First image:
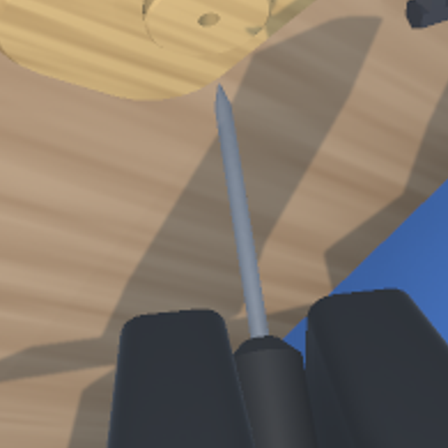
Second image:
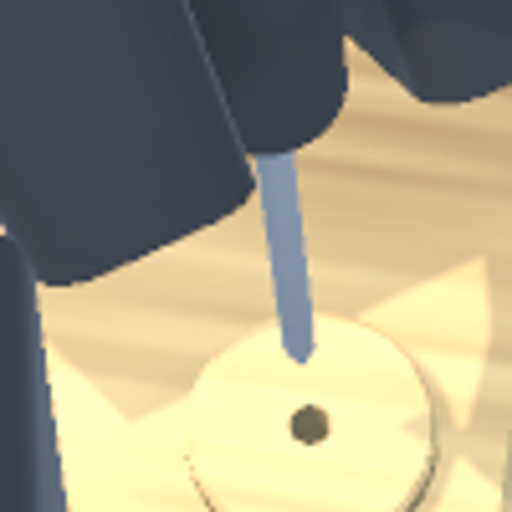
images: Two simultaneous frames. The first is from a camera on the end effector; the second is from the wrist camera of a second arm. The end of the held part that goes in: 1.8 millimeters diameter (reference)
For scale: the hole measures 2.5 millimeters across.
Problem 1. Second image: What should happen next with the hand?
It's lined up and straight, so guide it straight in.
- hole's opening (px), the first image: (208, 19)
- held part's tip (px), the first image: (219, 84)
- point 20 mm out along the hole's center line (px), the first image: (233, 173)
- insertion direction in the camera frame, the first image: [-0.10, -0.92, 0.38]
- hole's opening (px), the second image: (310, 424)
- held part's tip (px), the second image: (302, 364)
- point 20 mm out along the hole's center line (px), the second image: (291, 278)
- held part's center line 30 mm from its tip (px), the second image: (266, 100)
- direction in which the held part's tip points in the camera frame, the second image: [0.10, 0.52, 0.85]
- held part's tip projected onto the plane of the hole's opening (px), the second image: (310, 424)
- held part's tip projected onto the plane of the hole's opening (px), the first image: (208, 19)
